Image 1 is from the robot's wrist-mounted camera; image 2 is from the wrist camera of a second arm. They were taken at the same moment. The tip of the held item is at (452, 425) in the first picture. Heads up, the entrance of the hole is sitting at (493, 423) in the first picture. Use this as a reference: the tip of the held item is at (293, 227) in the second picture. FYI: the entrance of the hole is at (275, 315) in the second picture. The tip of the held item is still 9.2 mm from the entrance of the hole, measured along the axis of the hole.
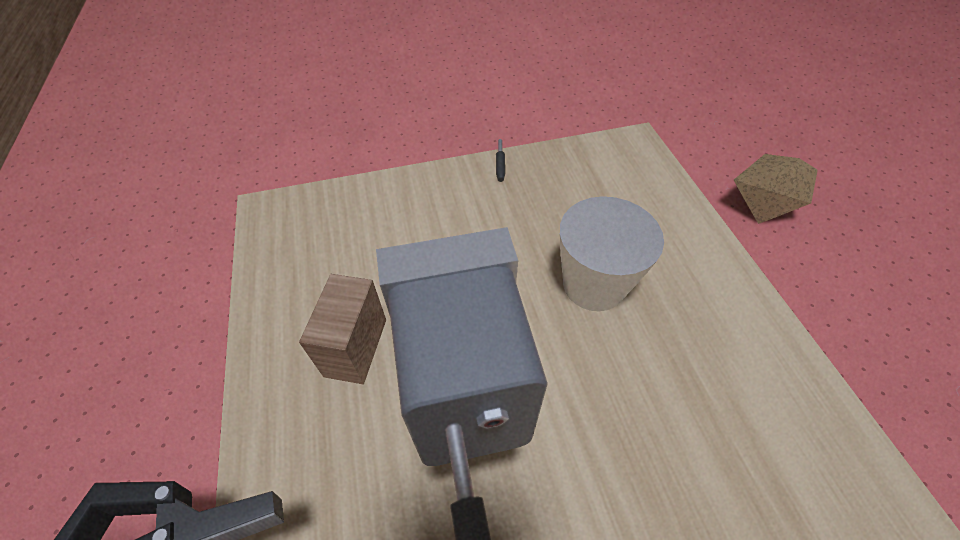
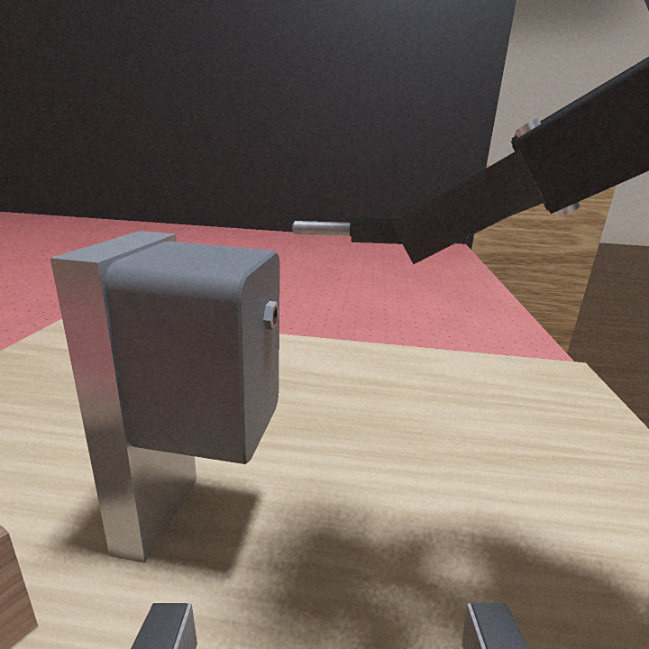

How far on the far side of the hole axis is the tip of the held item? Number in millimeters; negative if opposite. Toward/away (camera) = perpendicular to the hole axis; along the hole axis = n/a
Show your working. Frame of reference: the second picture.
The second picture: leading end at (293, 227), hole at (275, 315)
The first picture: leading end at (452, 425), hole at (493, 423)
Let g be the gap along the axis, d the offset away from the second picture's camera, and s the offset downward in the second picture
s ≈ -29.5 mm
In the second picture it looks 2.6 mm out along the axis: 0.97 g + 0.25 d + 0.02 s = 2.6
In the first picture it looks -10.2 mm across the axis (right is positive): 0.93 d - 0.37 s = -10.2
Solving: g = 9.1 mm, d = -22.7 mm
Final answer: -22.7

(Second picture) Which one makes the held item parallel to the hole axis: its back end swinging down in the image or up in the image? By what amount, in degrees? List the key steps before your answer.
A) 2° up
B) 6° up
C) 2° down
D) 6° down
Leading end at (293, 227)
20 mm back along its center line: (359, 229)
If it were straight, that would be at (358, 232)
The difference has a component of 2.9 px up in the image
At about 3.43 px/mm, that's 2.9 / 3.43 = 0.8 mm
Its back end leans asin(0.8 / 20) = 2° that way, so its leading end points down in the image
Final answer: C
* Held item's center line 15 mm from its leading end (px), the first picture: (464, 488)
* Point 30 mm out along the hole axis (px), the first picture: (517, 524)
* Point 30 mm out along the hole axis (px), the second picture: (356, 324)
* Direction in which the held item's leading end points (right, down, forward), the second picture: [-0.99, -0.07, 0.15]
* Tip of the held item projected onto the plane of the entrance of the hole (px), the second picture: (264, 225)
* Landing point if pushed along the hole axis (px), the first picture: (446, 391)

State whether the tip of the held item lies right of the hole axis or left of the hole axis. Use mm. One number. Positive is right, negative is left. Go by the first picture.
-11.5

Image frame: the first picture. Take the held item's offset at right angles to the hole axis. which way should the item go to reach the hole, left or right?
right
